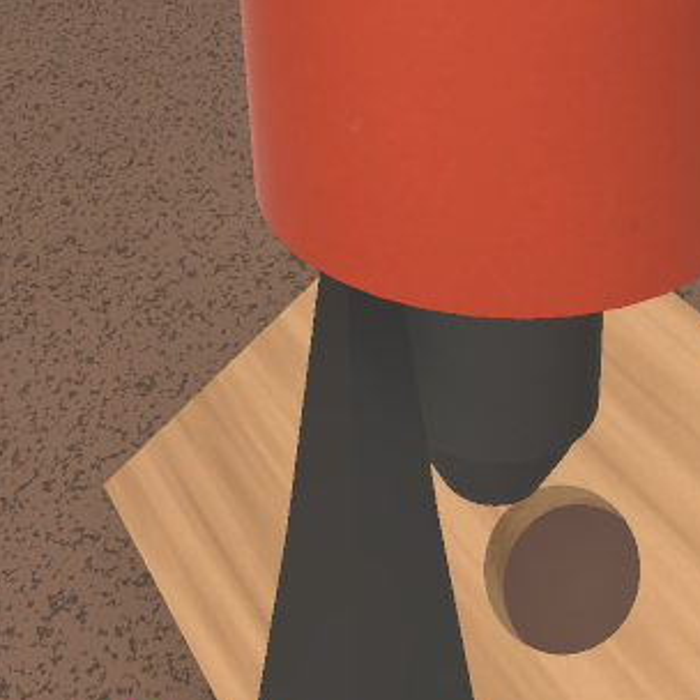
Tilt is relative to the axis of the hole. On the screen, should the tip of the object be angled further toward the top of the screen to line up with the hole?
Yes
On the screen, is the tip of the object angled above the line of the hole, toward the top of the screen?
No
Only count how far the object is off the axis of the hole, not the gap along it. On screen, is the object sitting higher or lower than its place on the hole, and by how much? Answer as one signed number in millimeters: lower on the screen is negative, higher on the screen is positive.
+3.8 mm
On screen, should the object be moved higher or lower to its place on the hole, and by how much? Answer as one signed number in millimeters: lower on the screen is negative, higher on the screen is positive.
-3.8 mm
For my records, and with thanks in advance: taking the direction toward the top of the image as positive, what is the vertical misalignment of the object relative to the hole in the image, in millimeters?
+3.8 mm
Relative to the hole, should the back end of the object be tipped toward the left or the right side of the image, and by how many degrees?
Toward the left side, 22 degrees
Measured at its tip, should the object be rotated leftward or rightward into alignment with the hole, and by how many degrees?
Rightward, 22°
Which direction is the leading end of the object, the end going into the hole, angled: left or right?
left
